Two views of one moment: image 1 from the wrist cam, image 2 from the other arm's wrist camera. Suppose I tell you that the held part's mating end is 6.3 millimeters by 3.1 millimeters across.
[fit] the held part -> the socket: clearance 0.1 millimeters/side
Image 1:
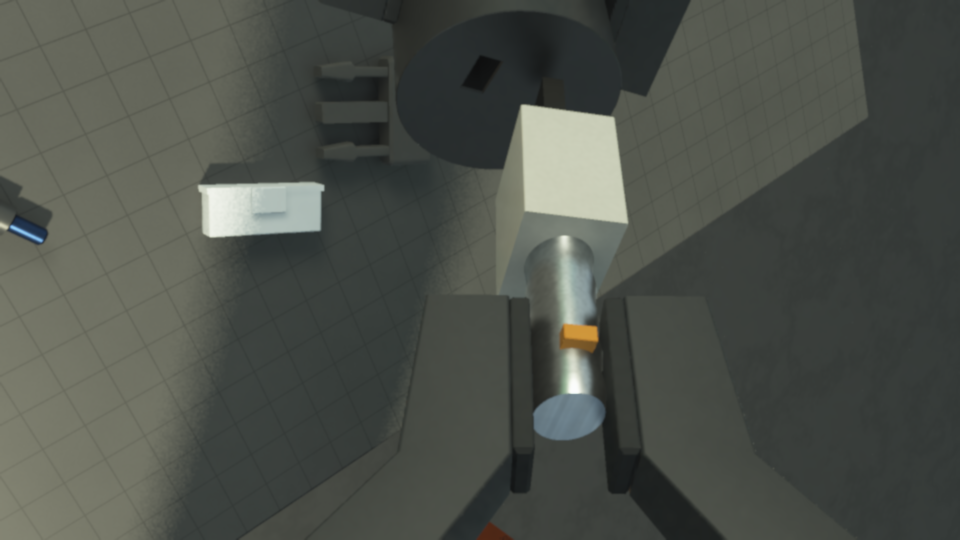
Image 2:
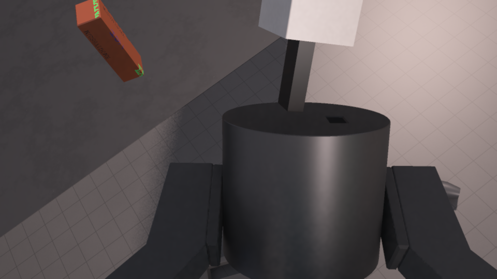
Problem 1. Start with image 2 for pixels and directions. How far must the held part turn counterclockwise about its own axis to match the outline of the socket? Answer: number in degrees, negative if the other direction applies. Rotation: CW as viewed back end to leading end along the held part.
-15
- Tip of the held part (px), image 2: (289, 107)
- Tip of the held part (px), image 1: (547, 94)
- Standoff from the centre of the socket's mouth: 3 mm
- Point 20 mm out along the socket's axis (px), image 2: (342, 16)

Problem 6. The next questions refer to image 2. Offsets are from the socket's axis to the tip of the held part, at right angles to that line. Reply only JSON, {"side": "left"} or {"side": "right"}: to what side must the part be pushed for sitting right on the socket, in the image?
{"side": "right"}

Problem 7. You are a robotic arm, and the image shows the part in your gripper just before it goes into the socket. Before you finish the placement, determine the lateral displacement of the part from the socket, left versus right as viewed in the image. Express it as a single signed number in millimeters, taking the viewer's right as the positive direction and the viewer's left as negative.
-9 mm
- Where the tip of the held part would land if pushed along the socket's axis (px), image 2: (289, 121)

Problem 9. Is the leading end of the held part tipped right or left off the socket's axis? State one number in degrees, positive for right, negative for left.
-8

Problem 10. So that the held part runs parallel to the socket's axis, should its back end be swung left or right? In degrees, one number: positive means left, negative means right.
8

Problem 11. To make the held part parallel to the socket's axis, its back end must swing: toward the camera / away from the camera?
Away
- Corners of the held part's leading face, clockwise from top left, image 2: (277, 102), (292, 104), (302, 112), (287, 111)

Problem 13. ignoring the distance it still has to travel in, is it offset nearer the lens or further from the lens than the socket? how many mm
nearer the lens, 3 mm

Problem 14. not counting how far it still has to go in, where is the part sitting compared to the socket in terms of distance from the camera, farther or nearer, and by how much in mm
nearer, 3 mm
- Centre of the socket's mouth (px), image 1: (481, 74)
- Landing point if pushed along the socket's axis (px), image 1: (545, 81)

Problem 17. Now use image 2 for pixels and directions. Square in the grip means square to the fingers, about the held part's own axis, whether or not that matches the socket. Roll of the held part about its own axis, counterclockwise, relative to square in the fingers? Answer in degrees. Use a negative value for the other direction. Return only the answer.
-10
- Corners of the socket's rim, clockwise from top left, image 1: (480, 56), (501, 62), (482, 92), (461, 87)
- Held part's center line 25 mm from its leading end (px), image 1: (555, 220)
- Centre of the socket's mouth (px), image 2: (336, 119)
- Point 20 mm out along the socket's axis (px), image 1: (494, 183)
